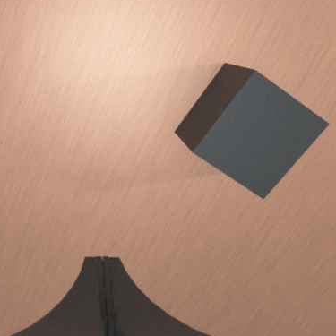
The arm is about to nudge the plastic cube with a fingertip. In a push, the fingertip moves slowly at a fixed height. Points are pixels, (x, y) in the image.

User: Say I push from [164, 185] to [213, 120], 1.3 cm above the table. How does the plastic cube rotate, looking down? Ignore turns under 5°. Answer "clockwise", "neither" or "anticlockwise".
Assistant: clockwise
